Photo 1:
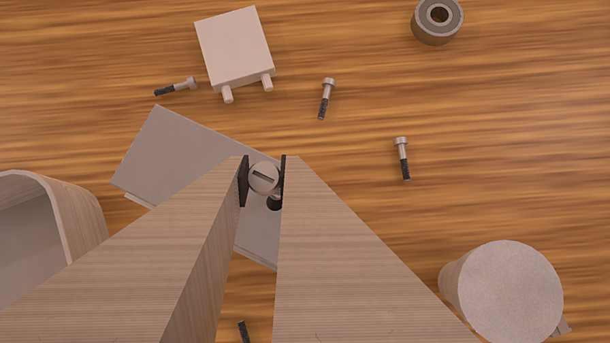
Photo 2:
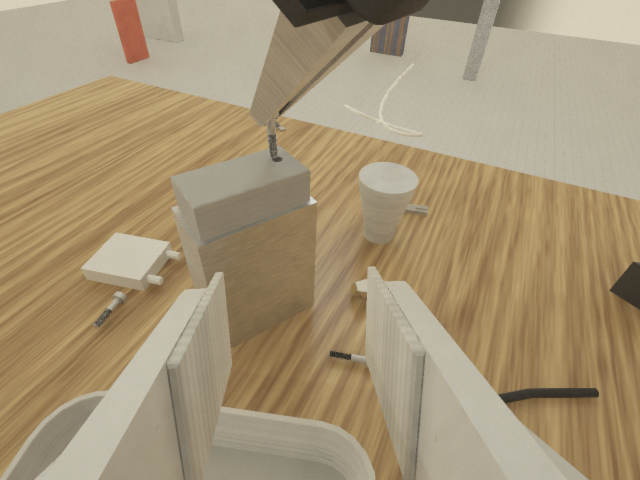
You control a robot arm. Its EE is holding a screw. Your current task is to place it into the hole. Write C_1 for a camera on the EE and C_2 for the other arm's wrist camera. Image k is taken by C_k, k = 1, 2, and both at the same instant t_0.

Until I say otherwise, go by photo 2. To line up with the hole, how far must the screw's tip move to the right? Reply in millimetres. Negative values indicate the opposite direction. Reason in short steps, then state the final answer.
Tip at x=273, y=156, hole at x=277, y=159
Gap along the axis ≈ 0.8 mm
Pushed straight in, it lands at x=273, y=157
Its miss has a component of 3.7 px to the left
Scale that way ≈ 1.75 px/mm
Offset = 3.7 / 1.75 = 2.1 mm
Answer: 2.1

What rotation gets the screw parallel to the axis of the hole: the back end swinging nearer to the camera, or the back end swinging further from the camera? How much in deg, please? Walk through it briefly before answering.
If it were straight, the screw would be seen about 61° from end-on
It's seen about 59° from end-on
Its back end leans 61 - 59 = 2° nearer to the camera, so its tip points further from the camera
Answer: further, 2 degrees

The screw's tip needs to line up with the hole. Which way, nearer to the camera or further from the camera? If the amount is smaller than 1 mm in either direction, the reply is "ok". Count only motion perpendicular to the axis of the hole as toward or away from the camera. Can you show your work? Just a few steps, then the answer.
Tip at x=273, y=156, hole at x=277, y=159
Gap along the axis ≈ 0.8 mm
Pushed straight in, it lands at x=273, y=157
Its miss has a component of 1.9 px further from the camera
Scale that way ≈ 0.87 px/mm
Offset = 1.9 / 0.87 = 2.2 mm
Answer: nearer
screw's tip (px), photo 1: x=276, y=193
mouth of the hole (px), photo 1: x=275, y=202
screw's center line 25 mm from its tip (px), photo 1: x=265, y=179
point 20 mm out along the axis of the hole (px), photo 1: x=268, y=193
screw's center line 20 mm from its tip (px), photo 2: x=270, y=123
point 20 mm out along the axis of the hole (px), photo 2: x=275, y=126
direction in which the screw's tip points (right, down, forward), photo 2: [-0.01, 0.73, 0.69]
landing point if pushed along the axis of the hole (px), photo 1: x=276, y=193
